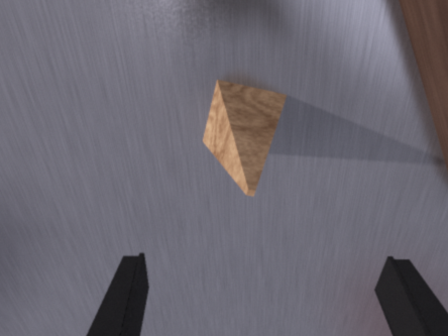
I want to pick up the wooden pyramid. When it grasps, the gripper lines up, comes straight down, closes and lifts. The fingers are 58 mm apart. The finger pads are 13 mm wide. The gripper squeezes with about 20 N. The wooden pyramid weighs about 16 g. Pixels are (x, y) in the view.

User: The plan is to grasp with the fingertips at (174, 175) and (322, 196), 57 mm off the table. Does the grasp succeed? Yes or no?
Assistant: Yes
